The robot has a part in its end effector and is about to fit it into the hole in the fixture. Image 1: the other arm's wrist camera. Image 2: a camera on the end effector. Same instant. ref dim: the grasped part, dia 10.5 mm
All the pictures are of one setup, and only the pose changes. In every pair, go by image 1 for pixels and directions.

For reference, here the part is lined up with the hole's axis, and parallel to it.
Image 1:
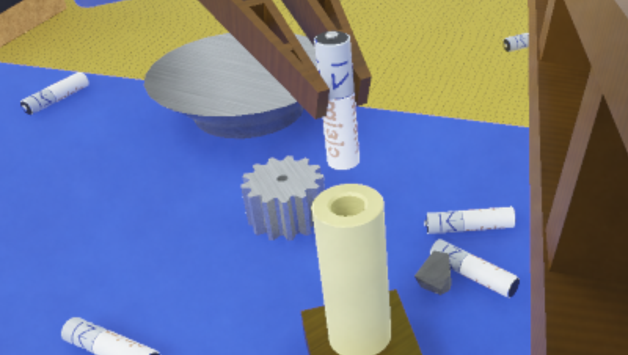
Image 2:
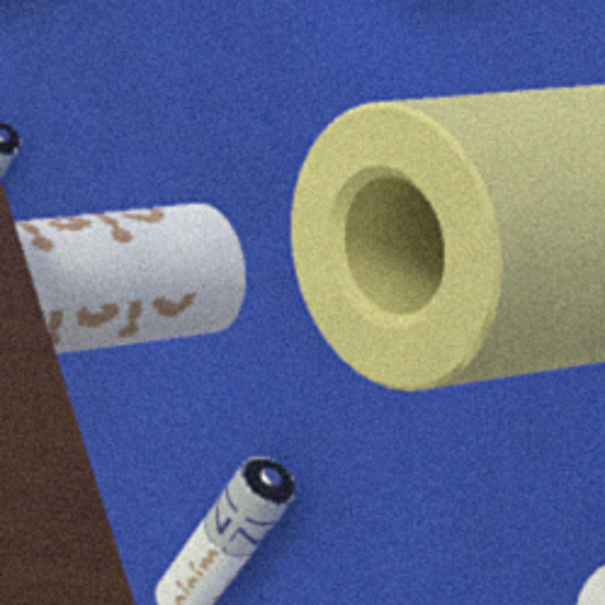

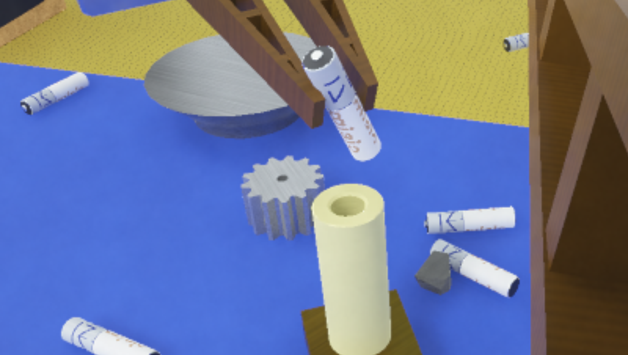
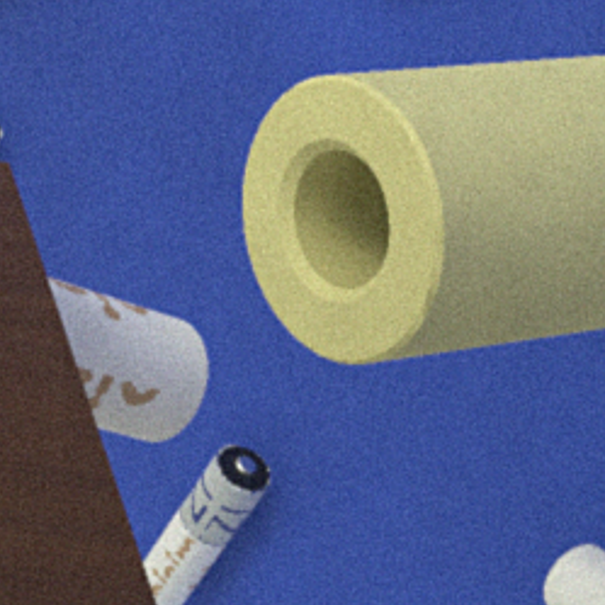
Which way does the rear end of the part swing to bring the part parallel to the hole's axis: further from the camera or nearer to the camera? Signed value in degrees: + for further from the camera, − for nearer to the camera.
15
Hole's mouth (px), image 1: (347, 203)
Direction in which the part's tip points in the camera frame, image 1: [0.24, 0.58, 0.78]

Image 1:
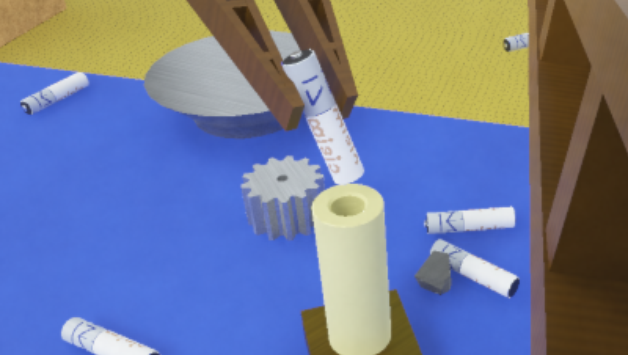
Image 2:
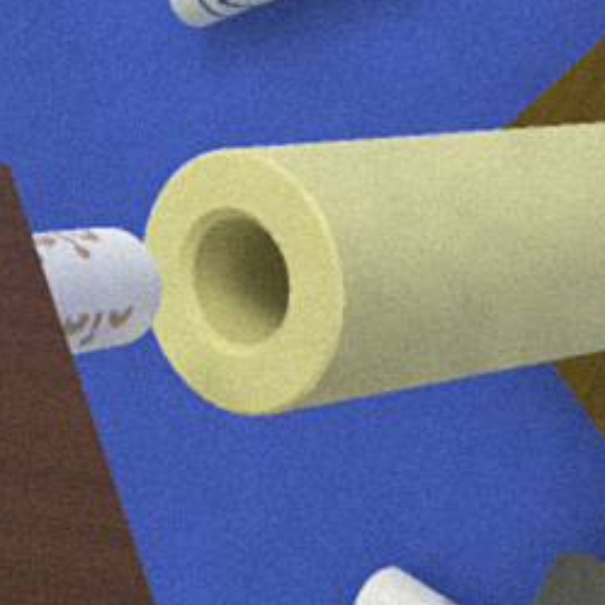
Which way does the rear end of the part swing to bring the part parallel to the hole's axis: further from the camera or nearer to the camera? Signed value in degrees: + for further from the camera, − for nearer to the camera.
-7
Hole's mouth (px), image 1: (347, 203)
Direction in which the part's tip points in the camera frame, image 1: [0.29, 0.81, 0.51]

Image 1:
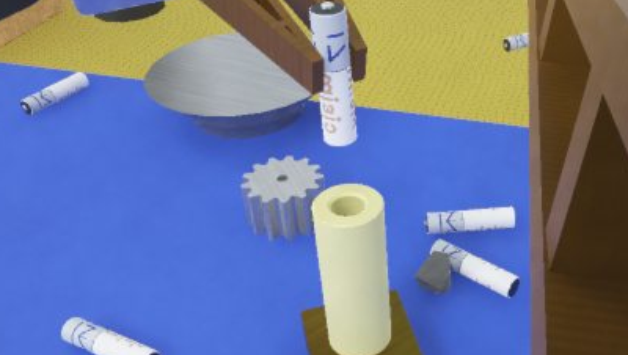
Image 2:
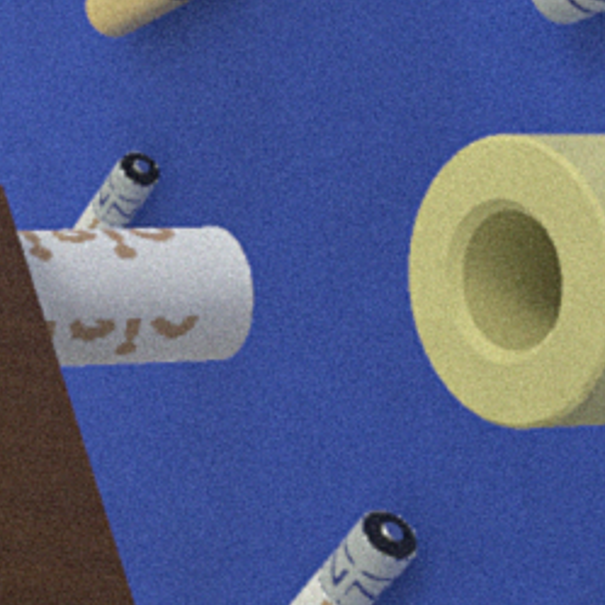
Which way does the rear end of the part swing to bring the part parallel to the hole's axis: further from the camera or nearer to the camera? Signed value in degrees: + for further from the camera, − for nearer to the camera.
0
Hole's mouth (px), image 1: (347, 203)
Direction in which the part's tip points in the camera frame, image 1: [0.00, 0.81, 0.58]

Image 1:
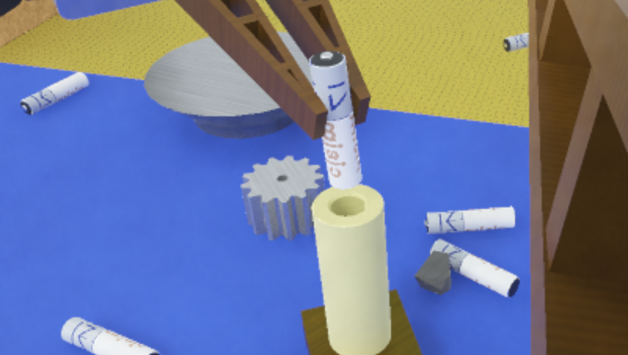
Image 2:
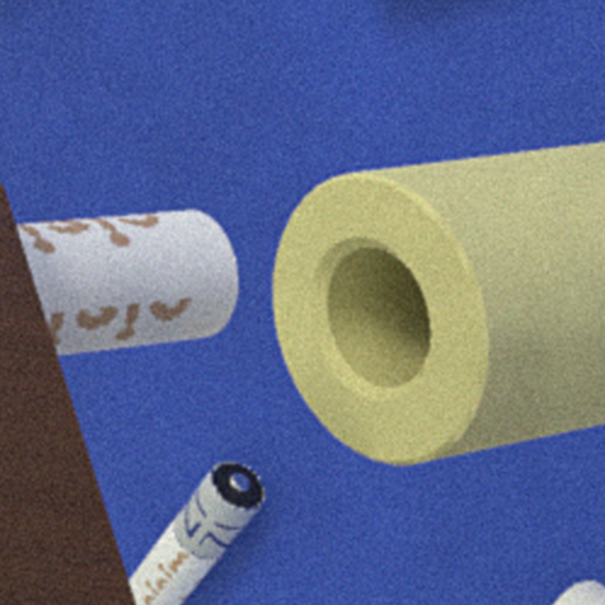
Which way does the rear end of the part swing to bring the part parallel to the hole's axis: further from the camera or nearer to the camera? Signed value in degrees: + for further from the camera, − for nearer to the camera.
1
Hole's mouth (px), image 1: (347, 203)
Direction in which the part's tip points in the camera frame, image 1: [0.04, 0.79, 0.61]
